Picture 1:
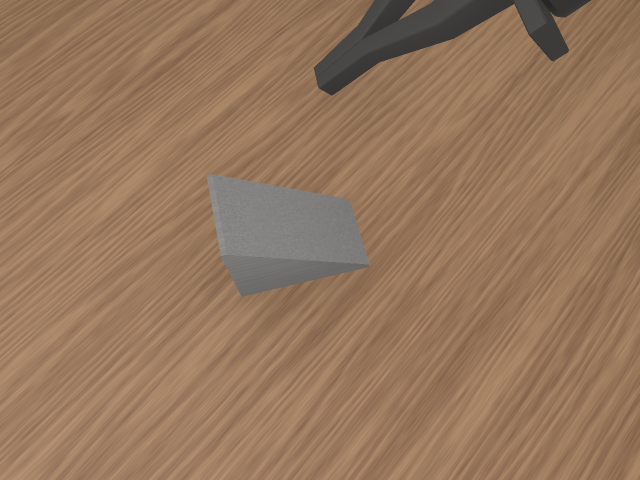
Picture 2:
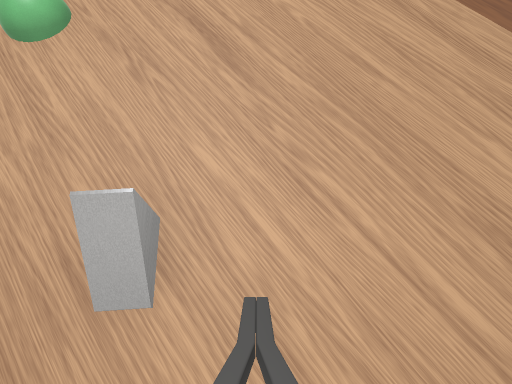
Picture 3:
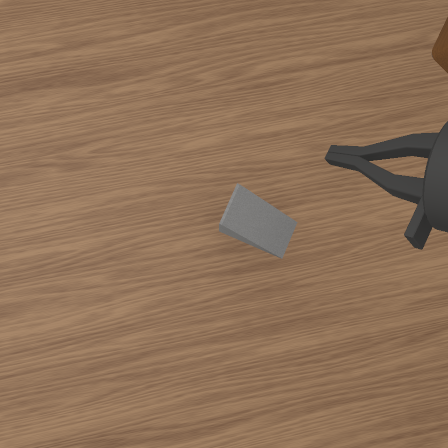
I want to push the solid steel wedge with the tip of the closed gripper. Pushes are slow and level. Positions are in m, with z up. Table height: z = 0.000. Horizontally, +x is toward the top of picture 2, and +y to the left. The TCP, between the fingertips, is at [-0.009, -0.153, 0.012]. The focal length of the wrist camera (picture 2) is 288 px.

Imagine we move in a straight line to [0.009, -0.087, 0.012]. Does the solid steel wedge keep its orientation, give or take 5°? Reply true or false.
false

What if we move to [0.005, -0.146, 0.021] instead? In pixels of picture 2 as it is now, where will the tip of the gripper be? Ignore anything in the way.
[242, 274]

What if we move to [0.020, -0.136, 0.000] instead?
[228, 255]

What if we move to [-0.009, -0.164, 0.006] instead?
[275, 305]
